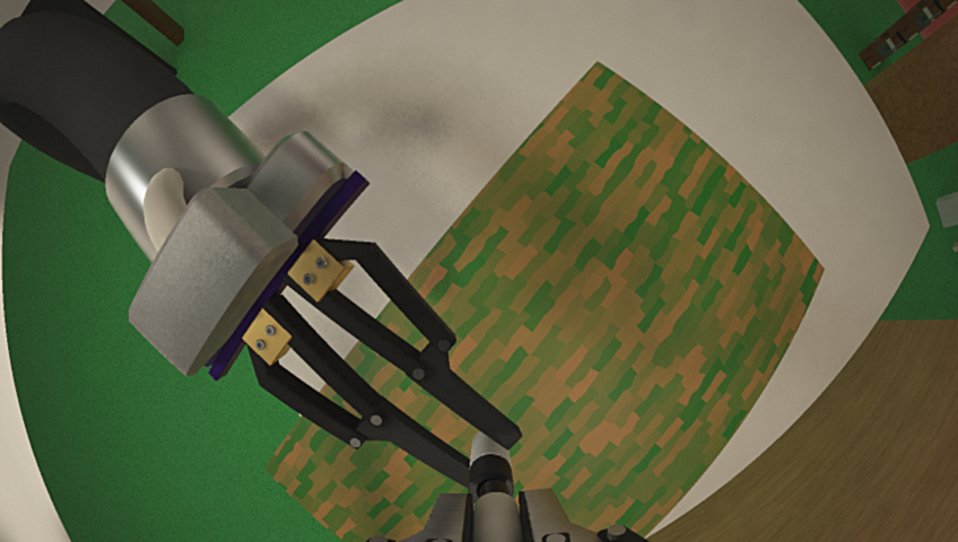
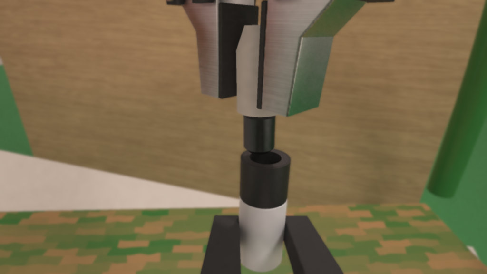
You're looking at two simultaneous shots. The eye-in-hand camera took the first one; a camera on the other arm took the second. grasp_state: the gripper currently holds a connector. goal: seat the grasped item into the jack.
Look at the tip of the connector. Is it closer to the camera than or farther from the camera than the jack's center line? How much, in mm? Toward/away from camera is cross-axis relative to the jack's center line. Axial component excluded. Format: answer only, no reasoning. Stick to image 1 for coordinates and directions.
closer, 2.2 mm

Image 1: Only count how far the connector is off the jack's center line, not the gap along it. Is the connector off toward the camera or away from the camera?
toward the camera
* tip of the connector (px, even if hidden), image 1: (494, 489)
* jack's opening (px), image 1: (491, 490)
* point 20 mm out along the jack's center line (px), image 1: (491, 521)
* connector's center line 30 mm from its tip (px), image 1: (497, 537)
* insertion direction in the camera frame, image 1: [0.02, 0.04, 1.00]
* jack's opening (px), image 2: (265, 157)
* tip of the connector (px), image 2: (259, 150)
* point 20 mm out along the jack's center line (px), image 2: (268, 100)
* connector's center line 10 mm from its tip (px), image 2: (259, 122)
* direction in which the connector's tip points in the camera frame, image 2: [0.01, 0.93, 0.37]
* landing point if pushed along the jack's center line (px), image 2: (258, 158)
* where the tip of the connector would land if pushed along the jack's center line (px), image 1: (494, 485)

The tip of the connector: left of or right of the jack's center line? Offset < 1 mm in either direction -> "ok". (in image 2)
left

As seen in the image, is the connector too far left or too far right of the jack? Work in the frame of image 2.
Too far left

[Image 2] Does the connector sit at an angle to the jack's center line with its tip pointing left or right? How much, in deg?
right, 1.8 deg
